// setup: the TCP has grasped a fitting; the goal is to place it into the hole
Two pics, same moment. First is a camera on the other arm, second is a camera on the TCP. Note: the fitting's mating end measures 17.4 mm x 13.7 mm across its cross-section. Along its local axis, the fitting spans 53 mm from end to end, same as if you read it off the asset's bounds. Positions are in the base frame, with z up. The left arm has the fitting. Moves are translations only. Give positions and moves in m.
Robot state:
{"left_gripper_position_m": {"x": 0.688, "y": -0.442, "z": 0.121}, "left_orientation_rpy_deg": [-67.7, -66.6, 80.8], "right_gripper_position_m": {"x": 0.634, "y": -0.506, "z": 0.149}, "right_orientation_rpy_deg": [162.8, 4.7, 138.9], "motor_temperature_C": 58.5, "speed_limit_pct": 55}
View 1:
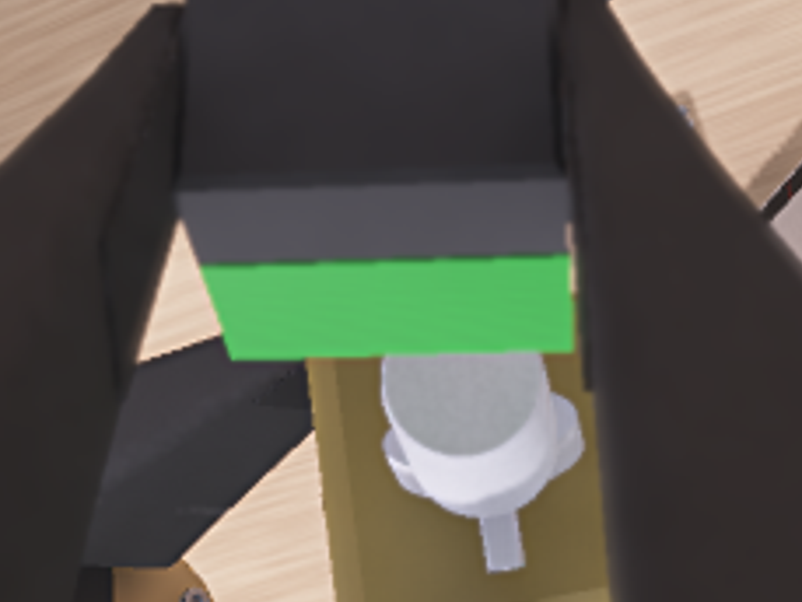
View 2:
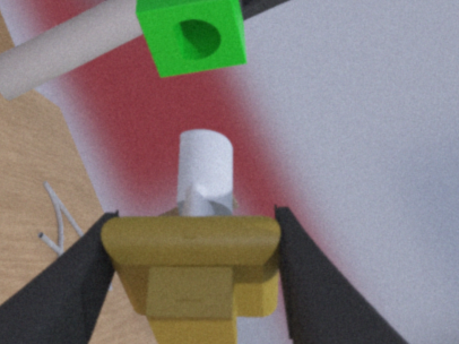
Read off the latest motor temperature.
58.5 C

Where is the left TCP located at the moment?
{"x": 0.688, "y": -0.442, "z": 0.121}

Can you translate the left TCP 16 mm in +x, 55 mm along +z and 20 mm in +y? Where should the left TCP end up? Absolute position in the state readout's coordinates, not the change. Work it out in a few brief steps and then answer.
Now at {"x": 0.688, "y": -0.442, "z": 0.121}
Move by {"x": 0.016, "y": 0.020, "z": 0.055}
x: 0.688 + 0.016 = 0.704
y: -0.442 + 0.020 = -0.422
z: 0.121 + 0.055 = 0.176
Answer: {"x": 0.704, "y": -0.422, "z": 0.176}
